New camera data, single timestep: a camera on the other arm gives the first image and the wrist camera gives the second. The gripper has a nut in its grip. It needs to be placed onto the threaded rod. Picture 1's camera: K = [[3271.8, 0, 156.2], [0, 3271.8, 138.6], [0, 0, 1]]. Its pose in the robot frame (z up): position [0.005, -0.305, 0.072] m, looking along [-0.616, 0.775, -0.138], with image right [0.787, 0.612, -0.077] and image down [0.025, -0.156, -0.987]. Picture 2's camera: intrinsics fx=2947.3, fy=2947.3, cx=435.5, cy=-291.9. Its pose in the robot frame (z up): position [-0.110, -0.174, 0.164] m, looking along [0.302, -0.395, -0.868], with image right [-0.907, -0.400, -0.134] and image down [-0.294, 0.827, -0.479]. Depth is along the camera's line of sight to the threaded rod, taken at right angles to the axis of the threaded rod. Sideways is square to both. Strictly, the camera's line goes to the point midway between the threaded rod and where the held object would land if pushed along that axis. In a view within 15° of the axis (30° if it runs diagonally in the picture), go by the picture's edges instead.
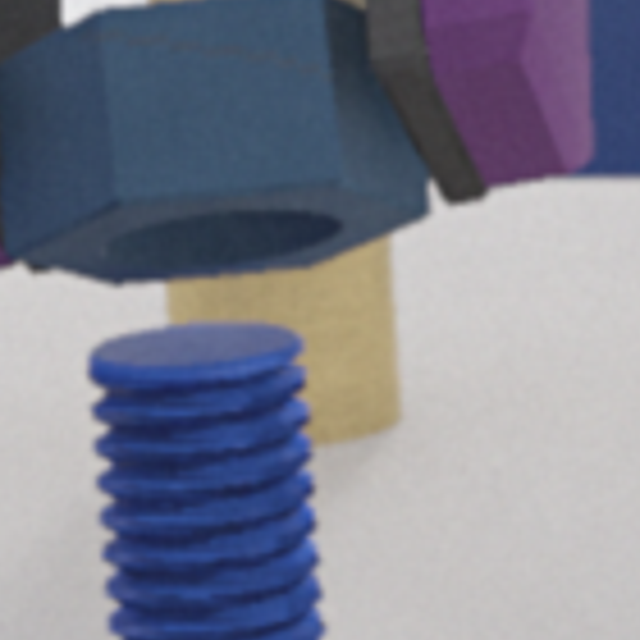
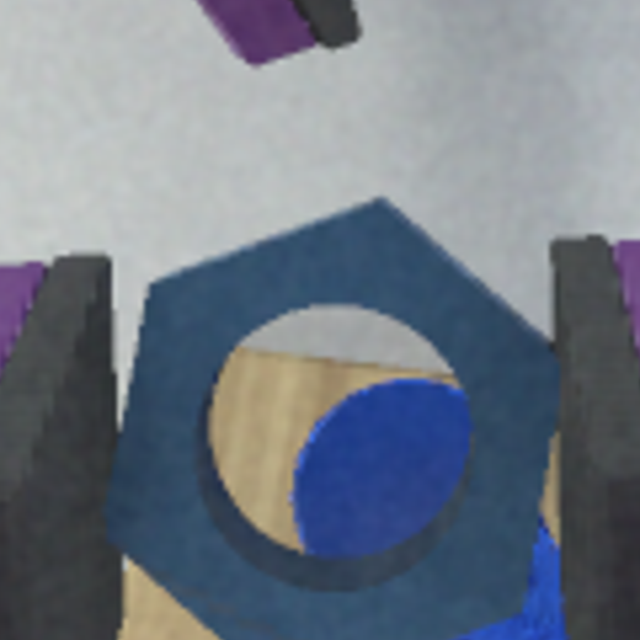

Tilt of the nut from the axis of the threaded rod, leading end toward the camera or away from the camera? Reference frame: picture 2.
Away

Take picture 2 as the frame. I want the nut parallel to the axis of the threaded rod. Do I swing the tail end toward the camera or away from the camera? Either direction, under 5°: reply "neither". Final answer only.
Away

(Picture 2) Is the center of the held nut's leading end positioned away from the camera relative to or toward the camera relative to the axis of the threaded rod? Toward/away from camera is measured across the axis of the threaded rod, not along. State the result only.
Away

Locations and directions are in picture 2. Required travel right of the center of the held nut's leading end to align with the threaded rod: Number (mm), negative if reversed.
0.9

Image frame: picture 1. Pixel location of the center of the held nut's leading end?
(221, 239)

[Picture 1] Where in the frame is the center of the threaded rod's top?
(194, 342)

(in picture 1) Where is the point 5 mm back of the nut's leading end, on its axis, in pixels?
(208, 128)

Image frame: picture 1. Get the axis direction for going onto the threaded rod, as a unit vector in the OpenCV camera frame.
[0.08, 0.99, 0.14]

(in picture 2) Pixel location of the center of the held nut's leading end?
(340, 424)

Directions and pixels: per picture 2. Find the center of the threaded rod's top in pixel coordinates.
(404, 490)

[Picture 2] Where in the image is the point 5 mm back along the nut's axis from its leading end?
(336, 437)

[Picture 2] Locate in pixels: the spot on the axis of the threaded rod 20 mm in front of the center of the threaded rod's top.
(324, 350)

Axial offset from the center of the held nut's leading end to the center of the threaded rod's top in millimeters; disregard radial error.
4.8 mm

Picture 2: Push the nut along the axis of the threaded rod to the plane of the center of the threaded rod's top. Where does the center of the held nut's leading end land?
(359, 454)

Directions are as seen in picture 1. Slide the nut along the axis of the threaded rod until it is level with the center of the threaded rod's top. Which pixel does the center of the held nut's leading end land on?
(229, 349)
